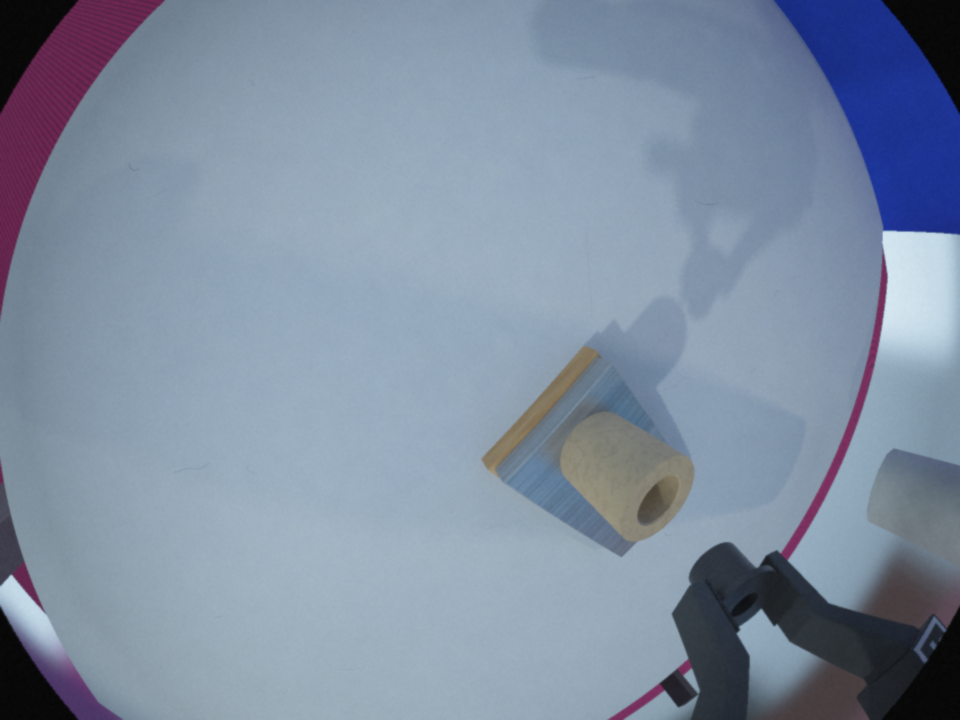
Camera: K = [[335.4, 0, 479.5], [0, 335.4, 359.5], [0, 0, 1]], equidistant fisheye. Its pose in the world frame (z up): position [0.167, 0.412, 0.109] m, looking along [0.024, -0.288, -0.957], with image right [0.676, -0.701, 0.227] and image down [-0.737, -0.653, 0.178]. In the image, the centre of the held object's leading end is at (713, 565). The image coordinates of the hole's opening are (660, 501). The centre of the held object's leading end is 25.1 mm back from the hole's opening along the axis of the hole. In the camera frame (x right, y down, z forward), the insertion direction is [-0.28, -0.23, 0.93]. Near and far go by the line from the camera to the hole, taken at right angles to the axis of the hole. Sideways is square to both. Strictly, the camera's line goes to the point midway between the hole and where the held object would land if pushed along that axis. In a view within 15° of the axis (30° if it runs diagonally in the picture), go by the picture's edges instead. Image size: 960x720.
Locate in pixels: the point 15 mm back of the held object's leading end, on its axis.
(742, 601)
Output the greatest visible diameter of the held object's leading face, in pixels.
59 px
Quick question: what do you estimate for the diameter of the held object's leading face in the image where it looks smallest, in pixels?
28 px
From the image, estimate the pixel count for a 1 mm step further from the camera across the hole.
1.6
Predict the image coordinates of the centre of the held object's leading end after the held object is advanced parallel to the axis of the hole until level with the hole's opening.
(655, 515)
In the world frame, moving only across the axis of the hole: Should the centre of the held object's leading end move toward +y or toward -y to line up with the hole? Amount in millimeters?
+y, 3.7 mm
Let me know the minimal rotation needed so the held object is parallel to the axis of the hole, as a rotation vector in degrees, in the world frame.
[18, 9, 1]
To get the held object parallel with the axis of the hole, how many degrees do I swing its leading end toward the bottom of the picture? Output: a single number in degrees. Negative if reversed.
7.5
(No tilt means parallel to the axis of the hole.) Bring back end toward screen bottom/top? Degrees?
Toward screen top, 7.5°
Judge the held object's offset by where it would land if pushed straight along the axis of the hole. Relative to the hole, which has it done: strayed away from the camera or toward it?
away
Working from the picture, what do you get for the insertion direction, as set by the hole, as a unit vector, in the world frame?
[0.00, 0.08, -1.00]
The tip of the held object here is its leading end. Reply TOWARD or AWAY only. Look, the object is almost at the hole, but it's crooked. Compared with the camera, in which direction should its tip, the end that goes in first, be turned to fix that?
TOWARD
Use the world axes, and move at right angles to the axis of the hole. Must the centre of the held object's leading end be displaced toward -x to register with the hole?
No
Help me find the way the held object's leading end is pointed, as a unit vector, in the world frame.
[0.15, -0.23, -0.96]
